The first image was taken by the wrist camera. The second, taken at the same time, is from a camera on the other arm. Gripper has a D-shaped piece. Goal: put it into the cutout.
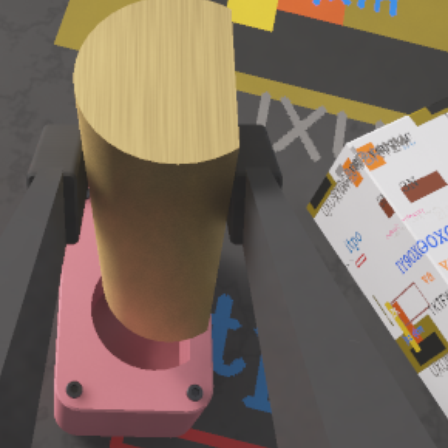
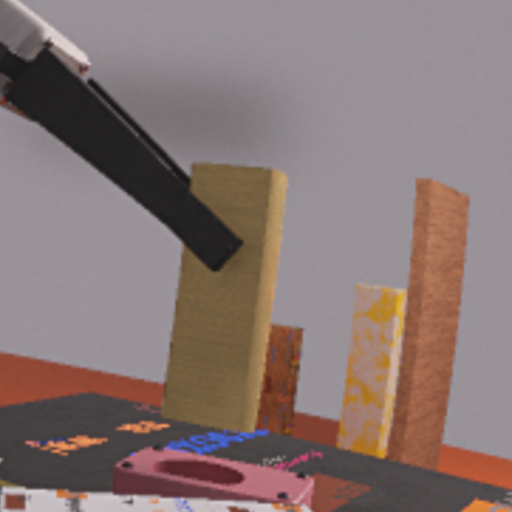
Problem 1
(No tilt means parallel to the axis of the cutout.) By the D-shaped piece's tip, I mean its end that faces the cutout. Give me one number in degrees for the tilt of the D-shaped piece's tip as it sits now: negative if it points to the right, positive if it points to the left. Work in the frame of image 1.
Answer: -6°
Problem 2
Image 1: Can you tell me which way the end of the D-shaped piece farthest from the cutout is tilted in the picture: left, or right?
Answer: Left
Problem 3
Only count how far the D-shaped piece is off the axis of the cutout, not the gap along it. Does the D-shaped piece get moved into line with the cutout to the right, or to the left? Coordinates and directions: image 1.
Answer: left
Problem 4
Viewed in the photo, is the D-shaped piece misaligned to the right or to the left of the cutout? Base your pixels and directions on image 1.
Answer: Right
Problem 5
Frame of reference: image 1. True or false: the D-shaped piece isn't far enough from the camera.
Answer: False
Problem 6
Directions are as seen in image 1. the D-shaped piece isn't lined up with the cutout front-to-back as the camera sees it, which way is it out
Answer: back, away from the camera
